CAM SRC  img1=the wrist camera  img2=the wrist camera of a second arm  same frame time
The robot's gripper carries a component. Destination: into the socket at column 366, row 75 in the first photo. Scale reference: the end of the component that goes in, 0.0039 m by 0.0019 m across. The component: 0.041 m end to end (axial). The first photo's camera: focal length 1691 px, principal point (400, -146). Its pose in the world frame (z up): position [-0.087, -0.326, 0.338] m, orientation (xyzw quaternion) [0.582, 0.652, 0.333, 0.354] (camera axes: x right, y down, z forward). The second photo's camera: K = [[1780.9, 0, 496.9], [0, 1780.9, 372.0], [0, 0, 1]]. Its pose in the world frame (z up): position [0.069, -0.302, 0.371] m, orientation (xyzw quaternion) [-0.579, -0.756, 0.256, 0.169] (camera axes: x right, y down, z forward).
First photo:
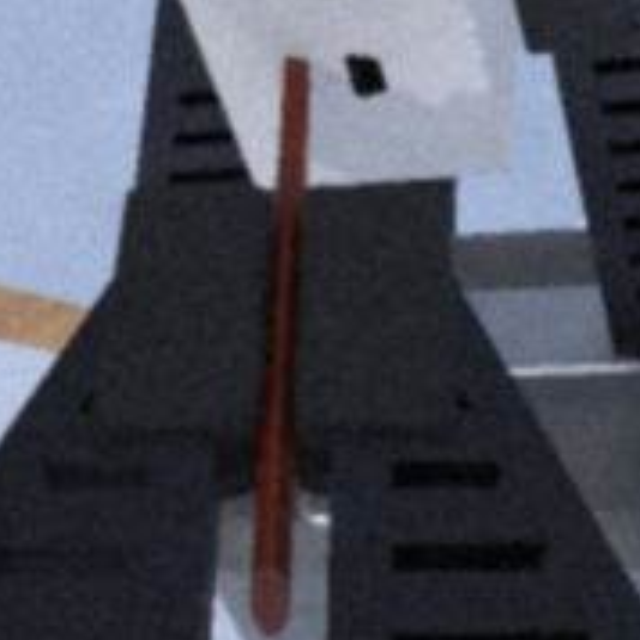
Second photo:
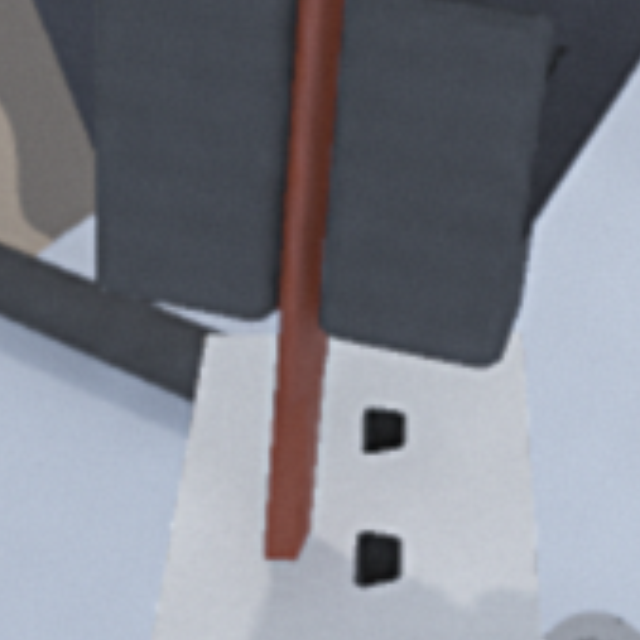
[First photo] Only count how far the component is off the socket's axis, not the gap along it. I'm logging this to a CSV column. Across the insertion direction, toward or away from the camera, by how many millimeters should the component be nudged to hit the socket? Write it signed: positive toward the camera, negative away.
0.7
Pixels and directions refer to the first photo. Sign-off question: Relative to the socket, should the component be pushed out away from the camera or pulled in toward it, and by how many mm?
In toward the camera, 0.7 mm
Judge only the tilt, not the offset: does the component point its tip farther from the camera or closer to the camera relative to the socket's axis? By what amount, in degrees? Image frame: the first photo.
5 degrees farther
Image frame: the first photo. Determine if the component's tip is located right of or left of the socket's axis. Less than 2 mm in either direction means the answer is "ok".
Left
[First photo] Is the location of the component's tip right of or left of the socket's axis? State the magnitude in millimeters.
5.0 mm left
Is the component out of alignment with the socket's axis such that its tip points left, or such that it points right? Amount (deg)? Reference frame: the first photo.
5 degrees left
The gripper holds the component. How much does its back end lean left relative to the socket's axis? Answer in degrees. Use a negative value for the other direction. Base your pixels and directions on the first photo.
-5
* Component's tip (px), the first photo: (297, 75)
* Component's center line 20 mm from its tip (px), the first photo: (286, 291)
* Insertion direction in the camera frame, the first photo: [0.09, -0.63, 0.77]
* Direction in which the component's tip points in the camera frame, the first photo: [-0.01, -0.58, 0.82]
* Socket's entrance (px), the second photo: (378, 558)
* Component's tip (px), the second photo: (288, 542)
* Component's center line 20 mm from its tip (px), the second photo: (313, 217)
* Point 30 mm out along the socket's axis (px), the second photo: (356, 50)
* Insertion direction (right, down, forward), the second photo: [-0.01, 0.81, 0.59]
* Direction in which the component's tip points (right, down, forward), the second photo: [-0.12, 0.83, 0.54]
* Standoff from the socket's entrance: 0.3 mm
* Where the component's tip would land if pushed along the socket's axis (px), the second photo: (288, 547)
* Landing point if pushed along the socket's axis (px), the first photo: (297, 71)
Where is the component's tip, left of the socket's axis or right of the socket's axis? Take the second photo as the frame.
Left
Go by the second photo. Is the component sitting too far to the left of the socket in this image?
Yes
